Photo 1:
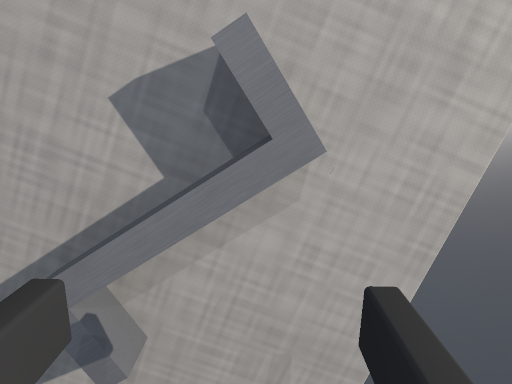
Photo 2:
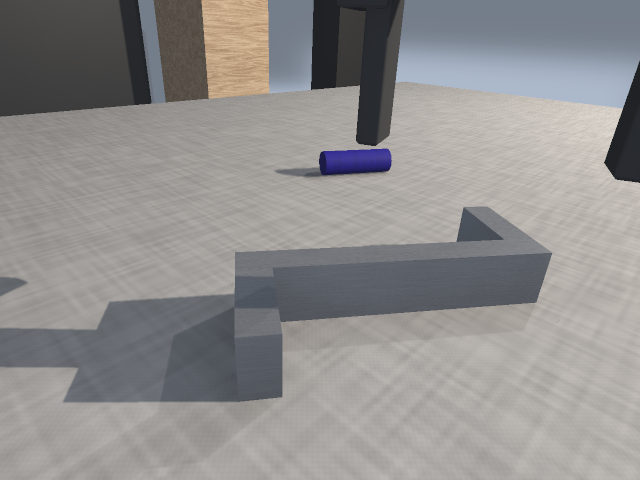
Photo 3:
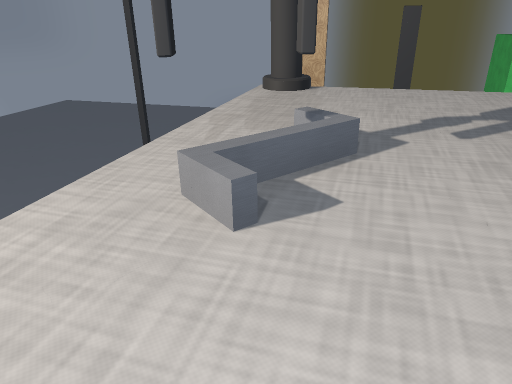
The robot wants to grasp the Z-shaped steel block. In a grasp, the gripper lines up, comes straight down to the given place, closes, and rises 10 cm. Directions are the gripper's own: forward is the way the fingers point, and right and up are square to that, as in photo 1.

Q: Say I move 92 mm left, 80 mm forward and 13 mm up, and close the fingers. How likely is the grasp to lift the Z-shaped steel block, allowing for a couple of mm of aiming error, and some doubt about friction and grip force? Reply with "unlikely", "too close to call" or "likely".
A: unlikely
